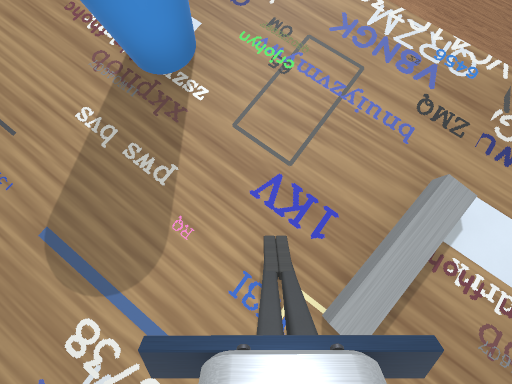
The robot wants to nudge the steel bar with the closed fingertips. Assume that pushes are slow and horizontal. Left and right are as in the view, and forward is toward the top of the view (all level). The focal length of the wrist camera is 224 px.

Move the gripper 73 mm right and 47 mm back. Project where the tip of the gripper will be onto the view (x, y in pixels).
[393, 316]

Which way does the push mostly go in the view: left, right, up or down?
right

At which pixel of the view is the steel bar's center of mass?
[399, 255]

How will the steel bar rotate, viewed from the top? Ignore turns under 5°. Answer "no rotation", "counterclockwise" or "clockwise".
counterclockwise
